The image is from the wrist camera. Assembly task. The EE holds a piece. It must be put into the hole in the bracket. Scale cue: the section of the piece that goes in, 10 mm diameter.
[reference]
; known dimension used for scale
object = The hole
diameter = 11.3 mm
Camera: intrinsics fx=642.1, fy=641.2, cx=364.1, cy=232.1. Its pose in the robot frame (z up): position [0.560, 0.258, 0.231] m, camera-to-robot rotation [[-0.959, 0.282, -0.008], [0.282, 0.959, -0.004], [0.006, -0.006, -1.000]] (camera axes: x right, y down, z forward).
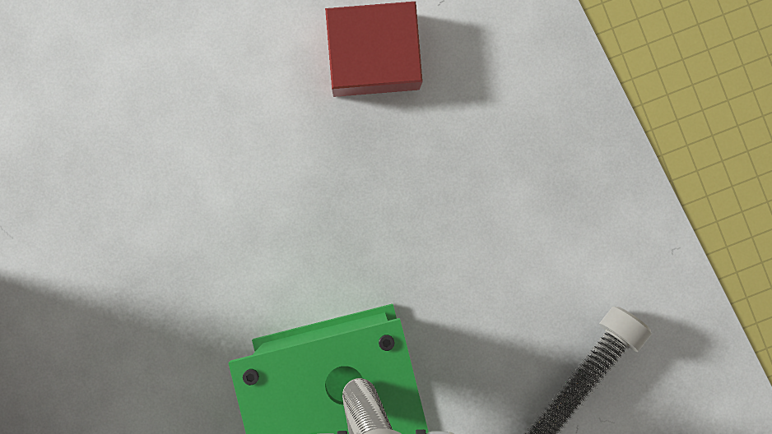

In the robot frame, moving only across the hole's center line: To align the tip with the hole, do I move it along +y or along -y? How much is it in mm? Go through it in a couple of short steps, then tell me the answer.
Move right ≈ -4.2 mm, along [-0.96, 0.28, 0.00]
Move toward the bottom of the picture ≈ -2.1 mm, along [0.28, 0.96, 0.00]
y: -4.2 × 0.28 + -2.1 × 0.96 = -3.2 mm
Final answer: -y, 3.2 mm
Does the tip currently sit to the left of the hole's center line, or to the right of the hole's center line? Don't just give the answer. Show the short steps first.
Tip at (359, 394), hole at (344, 385)
Gap along the axis ≈ 2.3 mm
Pushed straight in, it lands at (359, 392)
Its miss has a component of 14.5 px right
Scale that way ≈ 3.45 px/mm
Offset = 14.5 / 3.45 = 4.2 mm
Final answer: Right
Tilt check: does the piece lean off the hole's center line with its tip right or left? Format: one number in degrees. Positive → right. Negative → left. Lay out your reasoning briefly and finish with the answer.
Tip at (359, 394)
30 mm back along its center line: (368, 425)
If it were straight, that would be at (358, 425)
The difference has a component of 9.7 px right
At about 4.17 px/mm, that's 9.7 / 4.17 = 2.3 mm
Its back end leans asin(2.3 / 30) = 4° that way, so its tip points left
Final answer: -4
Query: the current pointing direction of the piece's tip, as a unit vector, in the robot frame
[0.07, -0.02, -1.00]
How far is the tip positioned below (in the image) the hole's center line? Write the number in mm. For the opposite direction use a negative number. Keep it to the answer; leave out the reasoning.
2.1
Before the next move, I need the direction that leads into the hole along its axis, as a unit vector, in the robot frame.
[0.00, 0.00, -1.00]
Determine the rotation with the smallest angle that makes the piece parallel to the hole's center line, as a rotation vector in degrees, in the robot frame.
[1, 4, 0]
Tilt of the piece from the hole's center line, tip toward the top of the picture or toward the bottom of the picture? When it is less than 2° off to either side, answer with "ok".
ok
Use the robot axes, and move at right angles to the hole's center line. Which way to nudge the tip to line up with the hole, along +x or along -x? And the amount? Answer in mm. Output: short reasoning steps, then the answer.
Move right ≈ -4.2 mm, along [-0.96, 0.28, 0.00]
Move toward the bottom of the picture ≈ -2.1 mm, along [0.28, 0.96, 0.00]
x: -4.2 × -0.96 + -2.1 × 0.28 = 3.4 mm
Final answer: +x, 3.4 mm
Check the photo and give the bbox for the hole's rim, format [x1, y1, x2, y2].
[325, 366, 364, 404]
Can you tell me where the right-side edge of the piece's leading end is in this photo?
(375, 394)
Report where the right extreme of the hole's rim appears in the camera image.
(364, 385)
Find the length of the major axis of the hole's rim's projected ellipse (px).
39 px
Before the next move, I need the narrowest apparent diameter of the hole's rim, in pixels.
39 px
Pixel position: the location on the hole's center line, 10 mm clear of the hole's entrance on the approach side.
(343, 393)
